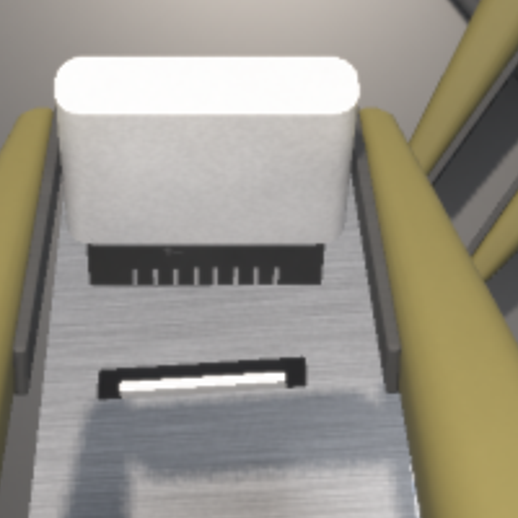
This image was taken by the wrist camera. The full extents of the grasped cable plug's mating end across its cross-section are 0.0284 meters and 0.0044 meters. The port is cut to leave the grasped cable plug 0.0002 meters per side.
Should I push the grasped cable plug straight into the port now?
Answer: No. Swing the grasped cable plug's rear end 5° left and 8° away from the camera, pivoting on its leading end. Shift the grasped cable plug 2.6 mm left and 6.7 mm away from the camera. Then slide it straight in.
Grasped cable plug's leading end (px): (205, 270)
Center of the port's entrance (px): (201, 378)
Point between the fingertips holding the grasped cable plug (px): (206, 123)
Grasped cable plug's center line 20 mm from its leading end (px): (206, 172)
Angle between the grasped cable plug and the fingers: 69°
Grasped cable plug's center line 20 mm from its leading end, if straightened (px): (188, 156)
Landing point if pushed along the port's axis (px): (227, 417)
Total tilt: 9°
